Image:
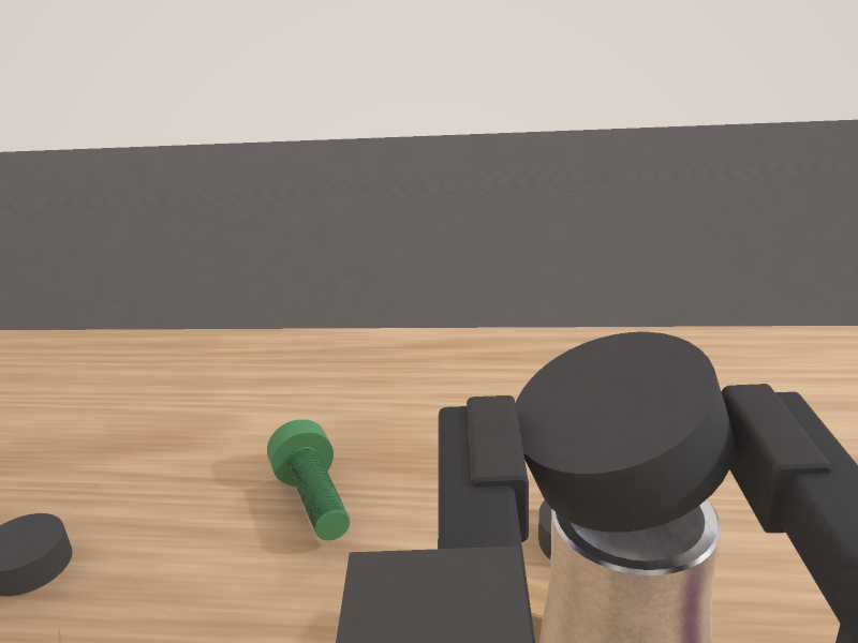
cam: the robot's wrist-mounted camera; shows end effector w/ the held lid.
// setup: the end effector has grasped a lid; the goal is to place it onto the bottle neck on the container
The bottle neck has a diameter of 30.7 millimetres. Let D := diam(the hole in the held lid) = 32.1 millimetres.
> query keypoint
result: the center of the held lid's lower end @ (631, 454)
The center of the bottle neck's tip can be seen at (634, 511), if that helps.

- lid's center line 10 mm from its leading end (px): (615, 414)
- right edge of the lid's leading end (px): (735, 443)
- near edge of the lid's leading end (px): (631, 532)
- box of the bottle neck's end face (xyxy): [555, 463, 717, 569]
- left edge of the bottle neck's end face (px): (555, 501)
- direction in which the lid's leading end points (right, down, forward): [0.40, 0.79, 0.47]
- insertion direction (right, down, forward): [0.06, 0.90, 0.44]
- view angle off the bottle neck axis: 50°
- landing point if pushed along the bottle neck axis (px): (627, 507)
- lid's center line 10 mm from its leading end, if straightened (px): (634, 407)
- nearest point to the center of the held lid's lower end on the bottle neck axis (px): (638, 457)
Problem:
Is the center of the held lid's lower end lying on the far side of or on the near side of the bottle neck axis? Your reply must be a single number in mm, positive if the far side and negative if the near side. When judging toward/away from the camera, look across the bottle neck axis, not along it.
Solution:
0.9
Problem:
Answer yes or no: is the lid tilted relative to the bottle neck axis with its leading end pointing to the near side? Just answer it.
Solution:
no
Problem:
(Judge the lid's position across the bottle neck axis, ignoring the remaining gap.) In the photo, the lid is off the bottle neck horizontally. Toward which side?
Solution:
The left side
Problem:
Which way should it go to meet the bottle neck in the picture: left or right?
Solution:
Right
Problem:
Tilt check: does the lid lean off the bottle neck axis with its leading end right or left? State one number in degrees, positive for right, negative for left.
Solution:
18
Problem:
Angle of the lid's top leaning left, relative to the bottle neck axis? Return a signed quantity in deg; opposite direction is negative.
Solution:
18
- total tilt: 21°
